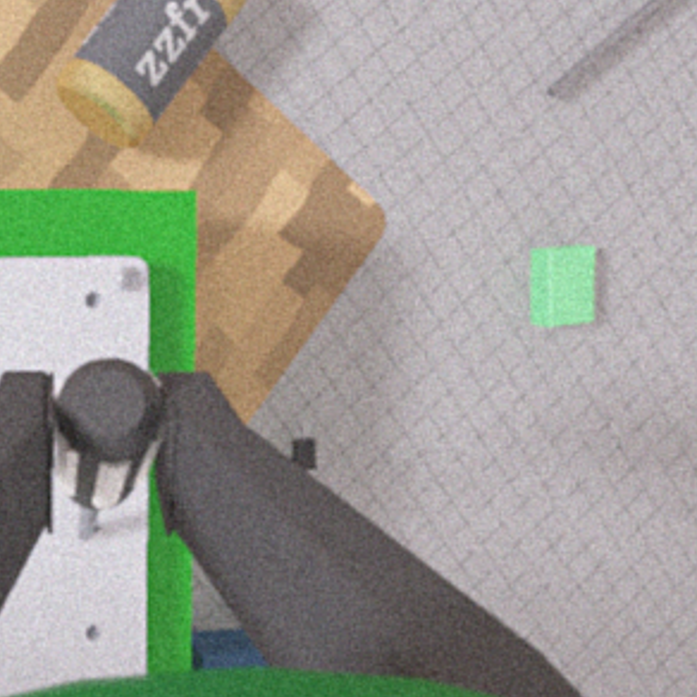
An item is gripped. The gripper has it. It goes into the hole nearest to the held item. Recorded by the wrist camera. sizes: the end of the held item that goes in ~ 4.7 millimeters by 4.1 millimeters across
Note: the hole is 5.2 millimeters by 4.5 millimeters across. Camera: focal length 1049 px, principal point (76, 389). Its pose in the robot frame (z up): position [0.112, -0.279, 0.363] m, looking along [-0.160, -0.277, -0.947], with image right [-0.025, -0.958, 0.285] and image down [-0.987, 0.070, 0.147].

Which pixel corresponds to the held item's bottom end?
(85, 533)
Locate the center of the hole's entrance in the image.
(93, 525)
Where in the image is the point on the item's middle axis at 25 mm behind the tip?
(87, 519)
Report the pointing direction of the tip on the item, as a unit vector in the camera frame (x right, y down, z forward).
[-0.02, 0.27, 0.96]
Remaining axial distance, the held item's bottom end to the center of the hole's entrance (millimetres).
2.6 mm
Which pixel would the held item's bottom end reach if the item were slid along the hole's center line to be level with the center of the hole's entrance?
(82, 530)
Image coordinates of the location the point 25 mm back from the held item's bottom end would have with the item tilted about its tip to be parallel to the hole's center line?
(114, 561)
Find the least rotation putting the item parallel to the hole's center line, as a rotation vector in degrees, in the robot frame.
[14, -25, 0]
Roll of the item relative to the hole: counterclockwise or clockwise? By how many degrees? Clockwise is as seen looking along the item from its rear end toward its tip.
Hard to tell from this view: somewhere between 22° clockwise and 12° counterclockwise. I'd look again from closer, or from another side.
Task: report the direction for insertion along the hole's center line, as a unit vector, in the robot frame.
[0.00, 0.00, -1.00]
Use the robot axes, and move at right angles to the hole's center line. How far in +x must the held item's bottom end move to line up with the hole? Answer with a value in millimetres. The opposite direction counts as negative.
1.2
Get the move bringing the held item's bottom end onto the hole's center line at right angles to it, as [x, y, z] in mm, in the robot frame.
[1.2, -3.1, 0.0]
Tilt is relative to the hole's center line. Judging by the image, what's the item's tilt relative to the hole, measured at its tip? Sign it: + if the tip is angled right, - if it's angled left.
14°
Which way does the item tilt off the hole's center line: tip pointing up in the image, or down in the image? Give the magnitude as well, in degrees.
25° down
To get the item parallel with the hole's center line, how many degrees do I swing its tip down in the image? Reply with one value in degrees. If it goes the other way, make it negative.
-25
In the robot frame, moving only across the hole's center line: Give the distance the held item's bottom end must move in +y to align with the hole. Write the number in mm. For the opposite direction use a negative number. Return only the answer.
-3.1
